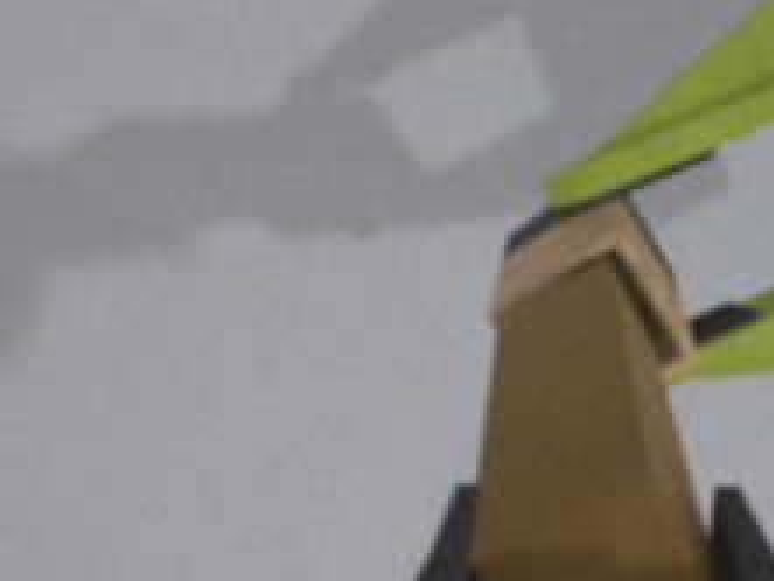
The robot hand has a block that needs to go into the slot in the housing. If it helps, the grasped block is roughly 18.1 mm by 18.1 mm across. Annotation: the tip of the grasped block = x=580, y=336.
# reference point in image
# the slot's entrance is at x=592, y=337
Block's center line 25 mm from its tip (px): x=585, y=401
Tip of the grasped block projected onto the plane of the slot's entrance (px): x=580, y=330
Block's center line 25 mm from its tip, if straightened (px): x=579, y=404
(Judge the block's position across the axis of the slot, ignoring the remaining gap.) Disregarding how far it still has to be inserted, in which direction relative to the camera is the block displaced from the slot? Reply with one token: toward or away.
toward
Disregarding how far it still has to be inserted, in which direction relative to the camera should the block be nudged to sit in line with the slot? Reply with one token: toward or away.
away
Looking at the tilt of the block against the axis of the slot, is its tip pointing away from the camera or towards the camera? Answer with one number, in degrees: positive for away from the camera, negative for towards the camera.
+1
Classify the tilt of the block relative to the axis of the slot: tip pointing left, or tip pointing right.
Left
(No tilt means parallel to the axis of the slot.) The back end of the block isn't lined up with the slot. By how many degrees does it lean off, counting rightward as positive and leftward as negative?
+2°
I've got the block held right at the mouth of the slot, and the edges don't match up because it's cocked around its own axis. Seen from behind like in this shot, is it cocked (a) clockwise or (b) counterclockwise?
a
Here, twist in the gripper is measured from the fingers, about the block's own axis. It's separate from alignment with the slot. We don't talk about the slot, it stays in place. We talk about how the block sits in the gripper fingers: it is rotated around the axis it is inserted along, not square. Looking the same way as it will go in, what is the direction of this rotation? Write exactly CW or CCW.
CCW
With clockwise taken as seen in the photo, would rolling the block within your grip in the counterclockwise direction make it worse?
Yes
